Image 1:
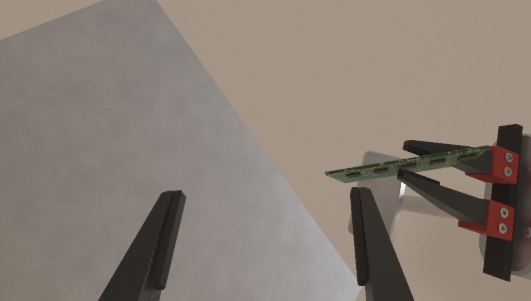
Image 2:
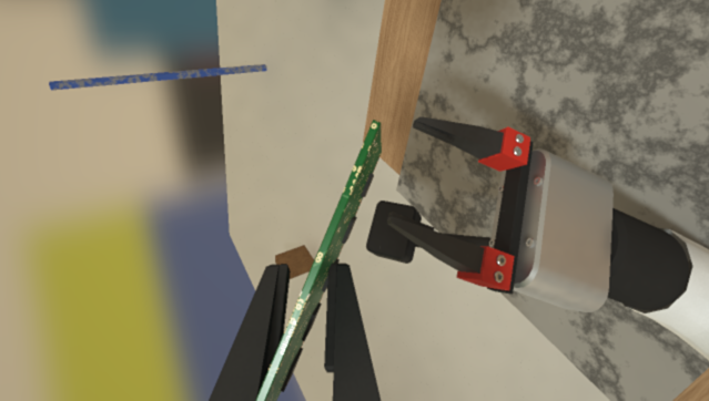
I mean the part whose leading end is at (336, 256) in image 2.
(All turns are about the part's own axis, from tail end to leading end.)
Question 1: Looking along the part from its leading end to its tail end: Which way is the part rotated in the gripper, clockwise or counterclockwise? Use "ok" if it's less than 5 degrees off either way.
Counterclockwise
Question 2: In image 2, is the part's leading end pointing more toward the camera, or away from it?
Away
